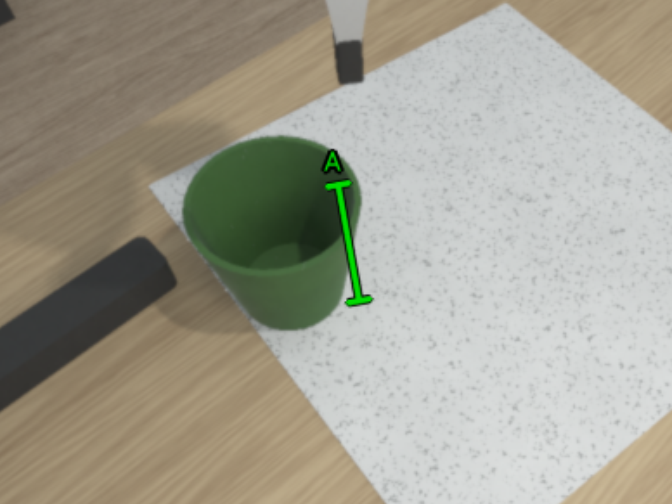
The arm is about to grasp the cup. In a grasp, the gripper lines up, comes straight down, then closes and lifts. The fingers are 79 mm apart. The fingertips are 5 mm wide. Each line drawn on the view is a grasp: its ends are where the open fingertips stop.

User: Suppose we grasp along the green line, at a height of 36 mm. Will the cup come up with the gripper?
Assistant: No
